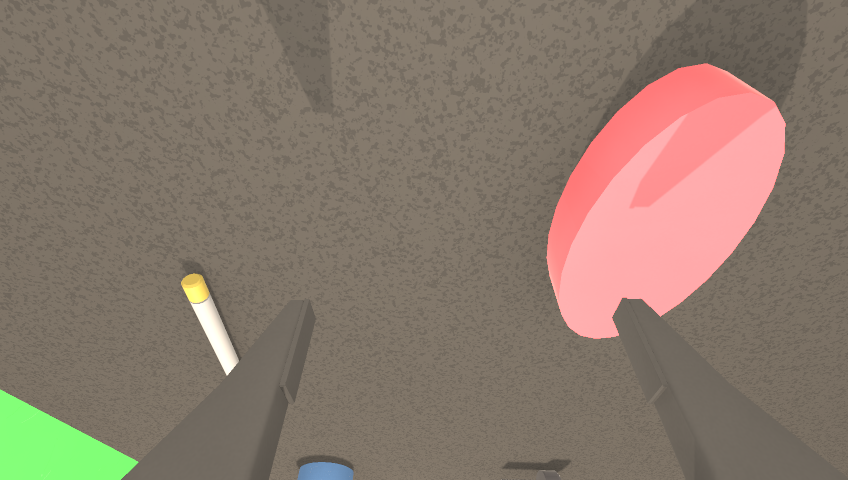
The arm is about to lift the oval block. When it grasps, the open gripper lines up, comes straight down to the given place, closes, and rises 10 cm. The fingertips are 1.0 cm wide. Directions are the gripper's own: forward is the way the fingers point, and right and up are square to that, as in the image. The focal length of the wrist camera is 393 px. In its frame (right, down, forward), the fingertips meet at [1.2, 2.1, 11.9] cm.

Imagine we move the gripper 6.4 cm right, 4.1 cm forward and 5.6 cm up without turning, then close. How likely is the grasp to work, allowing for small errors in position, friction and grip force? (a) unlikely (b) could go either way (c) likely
a
